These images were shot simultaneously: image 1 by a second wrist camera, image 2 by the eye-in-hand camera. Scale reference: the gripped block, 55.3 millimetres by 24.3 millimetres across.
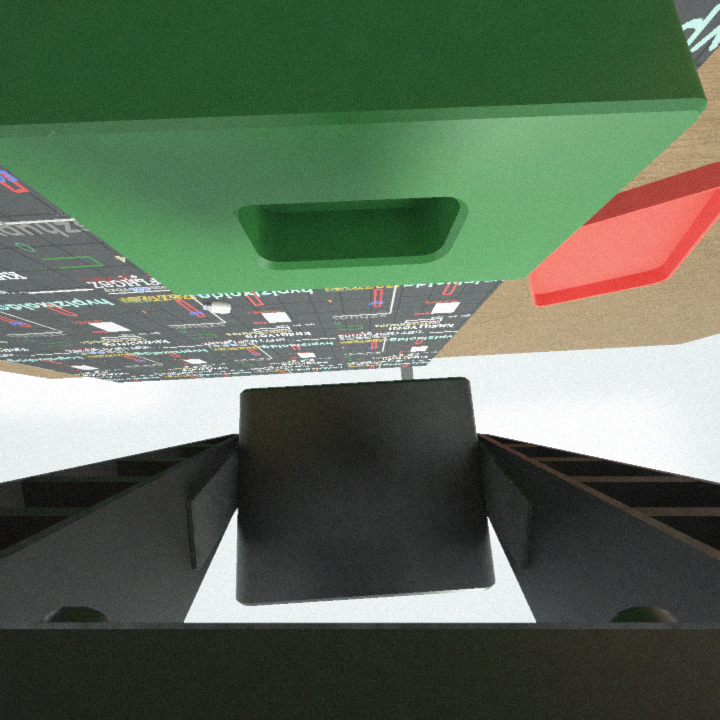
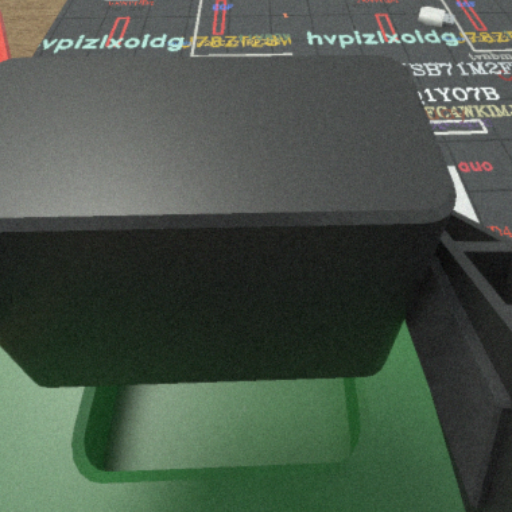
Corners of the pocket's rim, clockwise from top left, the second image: [112, 309], [346, 303], [367, 459], [72, 471]
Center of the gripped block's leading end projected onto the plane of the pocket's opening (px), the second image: [229, 382]
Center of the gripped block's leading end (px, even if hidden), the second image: [216, 296]
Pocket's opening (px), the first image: [350, 239]
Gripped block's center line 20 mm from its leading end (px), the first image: [359, 467]

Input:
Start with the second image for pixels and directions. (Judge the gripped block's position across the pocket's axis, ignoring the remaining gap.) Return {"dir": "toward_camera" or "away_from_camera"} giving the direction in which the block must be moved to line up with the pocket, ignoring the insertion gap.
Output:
{"dir": "away_from_camera"}

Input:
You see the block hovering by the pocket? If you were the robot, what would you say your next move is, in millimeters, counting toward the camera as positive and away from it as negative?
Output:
-1.2 mm
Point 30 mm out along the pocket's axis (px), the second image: [218, 324]
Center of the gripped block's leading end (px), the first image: [355, 388]
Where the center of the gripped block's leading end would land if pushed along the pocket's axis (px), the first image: [348, 237]
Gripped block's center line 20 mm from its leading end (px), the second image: [207, 235]
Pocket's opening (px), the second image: [226, 376]

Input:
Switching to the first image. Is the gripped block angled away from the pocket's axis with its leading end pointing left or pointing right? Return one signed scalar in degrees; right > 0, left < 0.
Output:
0

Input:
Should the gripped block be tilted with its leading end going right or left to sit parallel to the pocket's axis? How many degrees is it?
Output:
0 degrees
